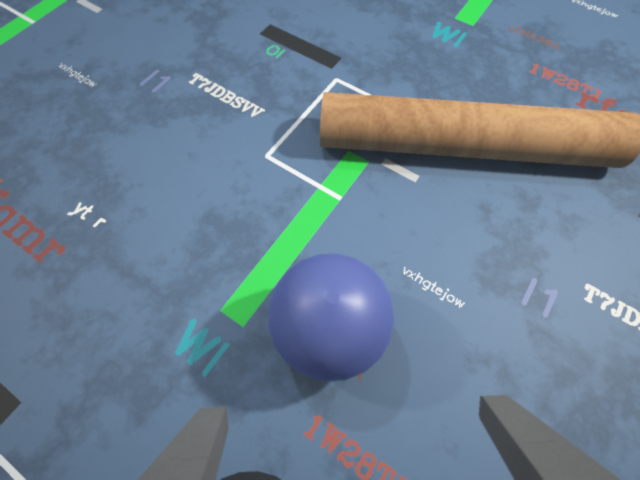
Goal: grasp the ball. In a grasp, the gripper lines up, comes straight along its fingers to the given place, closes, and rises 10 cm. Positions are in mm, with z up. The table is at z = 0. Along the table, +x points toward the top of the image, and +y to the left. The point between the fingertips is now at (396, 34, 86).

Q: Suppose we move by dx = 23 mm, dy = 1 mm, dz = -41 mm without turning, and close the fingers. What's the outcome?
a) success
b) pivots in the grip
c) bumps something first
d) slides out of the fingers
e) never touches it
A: d

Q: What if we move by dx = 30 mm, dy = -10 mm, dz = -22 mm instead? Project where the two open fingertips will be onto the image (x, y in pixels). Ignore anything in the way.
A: (276, 324) and (469, 317)

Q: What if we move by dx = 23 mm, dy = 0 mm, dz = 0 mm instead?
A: (235, 331) and (465, 322)
